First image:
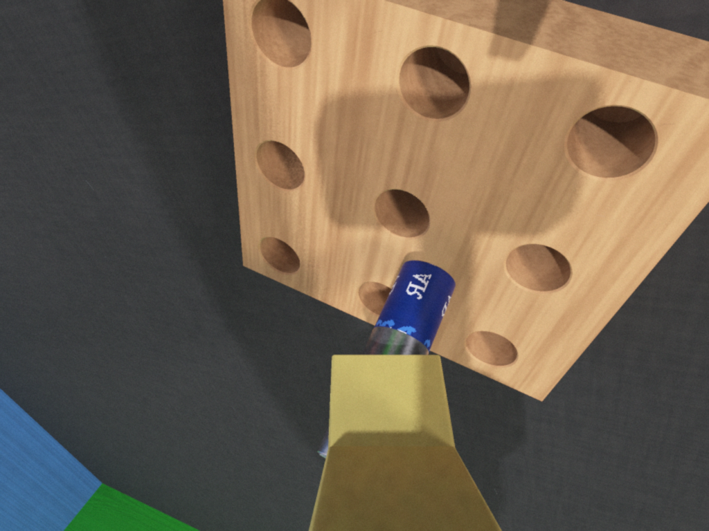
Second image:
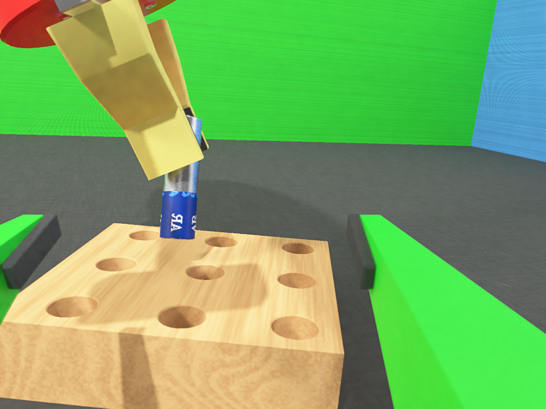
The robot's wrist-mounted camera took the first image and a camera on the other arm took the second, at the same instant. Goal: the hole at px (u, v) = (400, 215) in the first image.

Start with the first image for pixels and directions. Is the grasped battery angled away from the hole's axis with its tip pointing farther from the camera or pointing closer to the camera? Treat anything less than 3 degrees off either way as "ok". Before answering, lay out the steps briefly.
If it were straight, the grasped battery would be seen about 47° from end-on
It's seen about 65° from end-on
Its rear end leans 65 - 47 = 18° farther from the camera, so its tip points closer to the camera
Answer: closer

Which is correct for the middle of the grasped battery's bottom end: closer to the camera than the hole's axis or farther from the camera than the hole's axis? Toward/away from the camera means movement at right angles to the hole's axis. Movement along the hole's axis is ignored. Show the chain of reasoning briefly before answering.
The first image: tip at [429, 275], hole at [400, 215]
The second image: tip at [177, 238], hole at [205, 271]
Let g be the gap along the axis, d the offset away from the first image's camera, and s the offset to the right in the first image
s ≈ 14.0 mm
In the first image it looks 8.9 mm out along the axis: 0.68 g + 0.73 d - 0.06 s = 8.9
In the second image it looks 13.2 mm out along the axis: 0.92 g + 0.37 d + 0.14 s = 13.2
Solving: g = 11.0 mm, d = 3.1 mm
Answer: farther

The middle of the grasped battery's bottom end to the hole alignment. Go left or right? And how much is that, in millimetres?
left, 14.0 mm

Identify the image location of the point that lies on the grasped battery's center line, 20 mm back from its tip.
[399, 344]

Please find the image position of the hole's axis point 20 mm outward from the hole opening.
[370, 263]

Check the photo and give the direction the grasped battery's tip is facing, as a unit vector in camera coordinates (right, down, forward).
[0.41, -0.83, 0.38]

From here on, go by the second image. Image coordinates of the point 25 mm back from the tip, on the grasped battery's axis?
[181, 178]

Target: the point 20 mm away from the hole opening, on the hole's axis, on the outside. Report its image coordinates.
[207, 224]

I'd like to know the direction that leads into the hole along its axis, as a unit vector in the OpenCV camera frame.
[-0.07, 0.96, 0.26]

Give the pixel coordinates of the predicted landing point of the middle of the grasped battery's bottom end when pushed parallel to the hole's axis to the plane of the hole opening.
[176, 263]

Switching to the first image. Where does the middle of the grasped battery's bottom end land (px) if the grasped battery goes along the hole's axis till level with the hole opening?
[442, 248]
